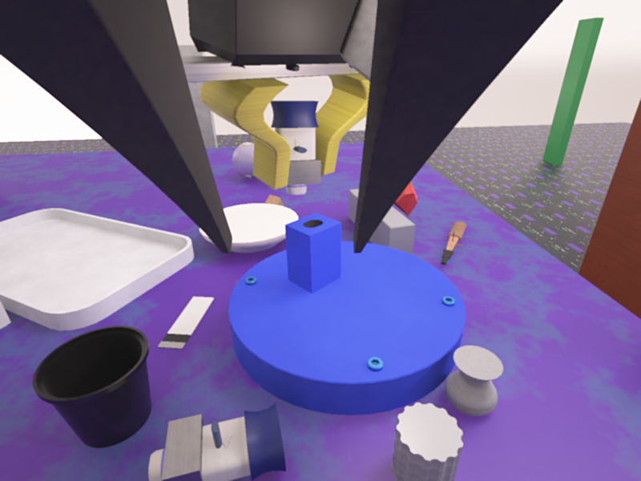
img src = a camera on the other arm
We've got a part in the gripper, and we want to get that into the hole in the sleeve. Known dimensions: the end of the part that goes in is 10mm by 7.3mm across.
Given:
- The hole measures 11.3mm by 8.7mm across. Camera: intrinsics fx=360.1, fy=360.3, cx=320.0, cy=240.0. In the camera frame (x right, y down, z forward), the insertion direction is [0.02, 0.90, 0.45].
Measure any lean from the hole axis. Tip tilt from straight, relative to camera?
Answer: 6.6° toward the camera.

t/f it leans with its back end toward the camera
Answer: false

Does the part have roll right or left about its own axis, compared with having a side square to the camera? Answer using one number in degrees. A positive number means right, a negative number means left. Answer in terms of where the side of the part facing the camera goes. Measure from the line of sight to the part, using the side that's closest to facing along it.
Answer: 14.3

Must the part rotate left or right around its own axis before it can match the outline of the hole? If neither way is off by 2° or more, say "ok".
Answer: right

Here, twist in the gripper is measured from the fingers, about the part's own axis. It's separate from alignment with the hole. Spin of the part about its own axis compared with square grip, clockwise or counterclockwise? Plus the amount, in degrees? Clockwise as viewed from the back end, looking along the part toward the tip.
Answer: clockwise, 25.8°

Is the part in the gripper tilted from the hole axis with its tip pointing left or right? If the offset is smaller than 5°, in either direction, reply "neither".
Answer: neither

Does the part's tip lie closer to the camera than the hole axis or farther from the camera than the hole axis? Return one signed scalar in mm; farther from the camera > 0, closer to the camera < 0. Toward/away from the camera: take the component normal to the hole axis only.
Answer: -1.0
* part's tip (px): x=296, y=193
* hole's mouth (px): x=313, y=223
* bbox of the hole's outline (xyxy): [302, 219, 323, 227]
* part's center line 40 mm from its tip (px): x=294, y=105
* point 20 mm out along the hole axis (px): x=312, y=186
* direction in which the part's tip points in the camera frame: [0.00, 0.94, 0.34]
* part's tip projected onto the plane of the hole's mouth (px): x=297, y=224
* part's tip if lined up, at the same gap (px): x=312, y=192
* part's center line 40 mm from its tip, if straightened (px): x=292, y=106
